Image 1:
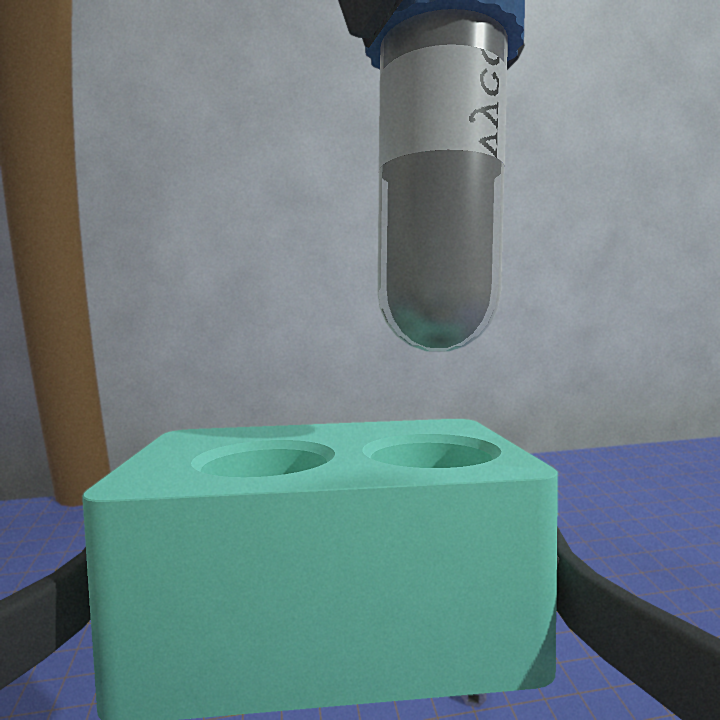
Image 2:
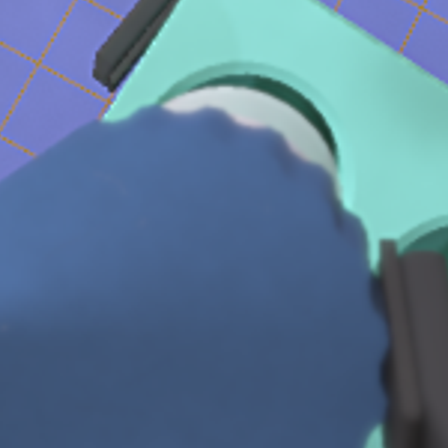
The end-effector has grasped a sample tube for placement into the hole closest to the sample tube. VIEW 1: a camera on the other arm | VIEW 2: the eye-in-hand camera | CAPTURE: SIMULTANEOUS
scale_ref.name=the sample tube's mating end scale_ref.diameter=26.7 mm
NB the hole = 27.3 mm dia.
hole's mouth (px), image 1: x=430, y=448
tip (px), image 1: x=437, y=351
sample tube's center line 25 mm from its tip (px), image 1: x=439, y=236
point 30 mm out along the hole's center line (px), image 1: x=429, y=315
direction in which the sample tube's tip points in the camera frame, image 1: [-0.01, 1.00, 0.05]
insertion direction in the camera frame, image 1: [0.02, 1.00, 0.08]
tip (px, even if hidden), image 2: x=233, y=187
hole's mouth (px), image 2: x=241, y=176
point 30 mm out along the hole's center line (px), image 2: x=235, y=214
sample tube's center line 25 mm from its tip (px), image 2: x=216, y=224
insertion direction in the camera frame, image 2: [-0.01, 0.07, 1.00]
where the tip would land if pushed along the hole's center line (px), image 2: x=238, y=162
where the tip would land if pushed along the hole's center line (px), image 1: x=438, y=449
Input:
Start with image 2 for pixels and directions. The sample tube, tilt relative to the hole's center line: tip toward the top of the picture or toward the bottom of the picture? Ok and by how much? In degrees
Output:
0 degrees
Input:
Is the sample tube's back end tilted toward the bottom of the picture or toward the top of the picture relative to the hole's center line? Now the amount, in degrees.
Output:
0 degrees
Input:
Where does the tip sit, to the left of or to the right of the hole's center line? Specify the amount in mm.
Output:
0.5 mm left
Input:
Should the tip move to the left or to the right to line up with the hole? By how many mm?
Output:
0.5 mm right
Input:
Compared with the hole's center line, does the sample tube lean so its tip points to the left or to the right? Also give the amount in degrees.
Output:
2 degrees right
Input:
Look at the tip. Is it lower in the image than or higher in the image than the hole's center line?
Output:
higher
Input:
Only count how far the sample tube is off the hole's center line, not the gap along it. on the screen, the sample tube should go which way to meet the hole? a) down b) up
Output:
a
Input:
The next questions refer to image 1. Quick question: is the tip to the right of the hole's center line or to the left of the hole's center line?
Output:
right
